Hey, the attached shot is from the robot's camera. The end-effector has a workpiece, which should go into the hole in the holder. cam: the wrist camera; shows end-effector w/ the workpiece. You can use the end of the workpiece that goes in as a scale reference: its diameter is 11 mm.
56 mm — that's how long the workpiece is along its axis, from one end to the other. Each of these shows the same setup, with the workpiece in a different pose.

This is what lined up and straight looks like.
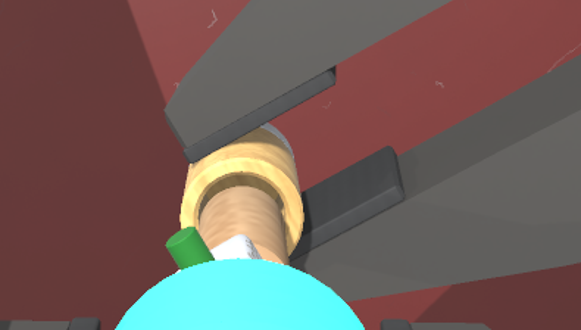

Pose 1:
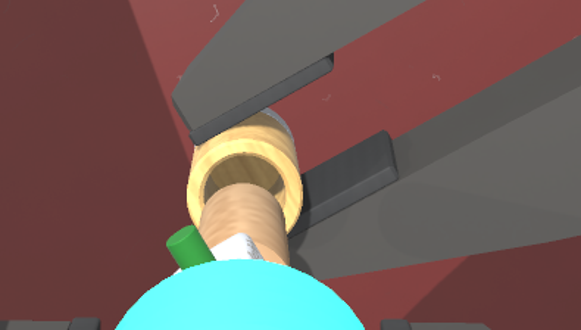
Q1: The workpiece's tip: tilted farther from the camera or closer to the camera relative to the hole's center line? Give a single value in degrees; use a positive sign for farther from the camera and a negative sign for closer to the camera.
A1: -0.4
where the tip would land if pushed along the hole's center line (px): [242, 196]

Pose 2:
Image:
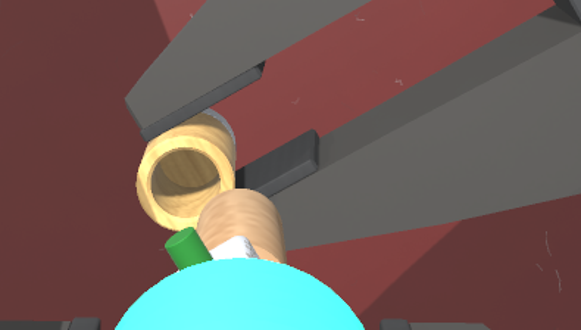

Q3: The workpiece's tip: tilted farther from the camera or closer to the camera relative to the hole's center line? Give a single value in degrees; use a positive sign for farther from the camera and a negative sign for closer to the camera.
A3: +0.4
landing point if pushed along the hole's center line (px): [241, 152]

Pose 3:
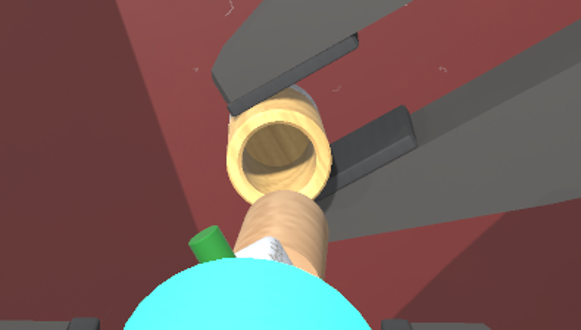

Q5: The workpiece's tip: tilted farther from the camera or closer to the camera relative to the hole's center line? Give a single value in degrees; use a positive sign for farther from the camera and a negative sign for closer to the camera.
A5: +1.4
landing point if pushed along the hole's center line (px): [279, 171]

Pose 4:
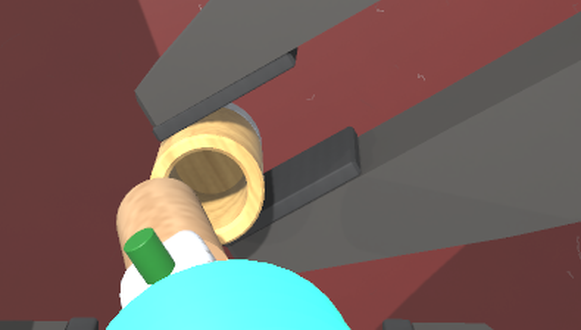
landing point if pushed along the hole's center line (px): [167, 186]

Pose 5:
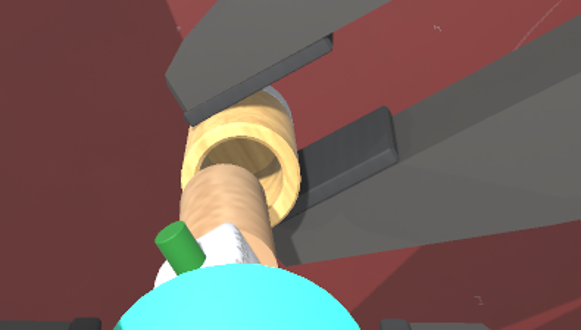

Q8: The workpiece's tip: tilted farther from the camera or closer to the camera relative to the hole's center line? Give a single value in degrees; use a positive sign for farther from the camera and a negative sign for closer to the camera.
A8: -0.2
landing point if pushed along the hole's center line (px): [224, 180]

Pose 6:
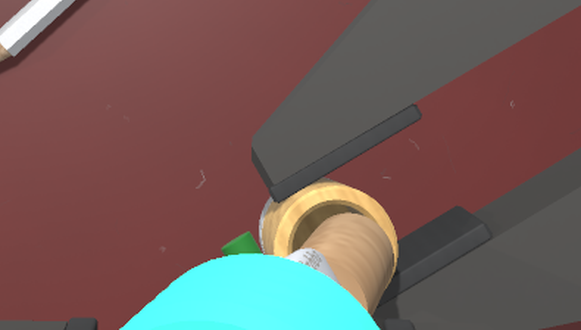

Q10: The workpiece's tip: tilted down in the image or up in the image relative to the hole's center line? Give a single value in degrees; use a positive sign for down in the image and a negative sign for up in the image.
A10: -8.8
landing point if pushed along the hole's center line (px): [348, 252]

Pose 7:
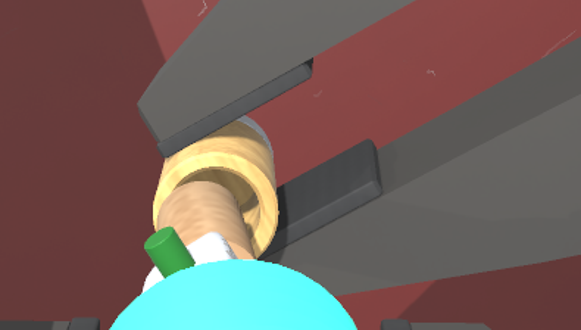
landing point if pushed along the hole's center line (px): [200, 218]
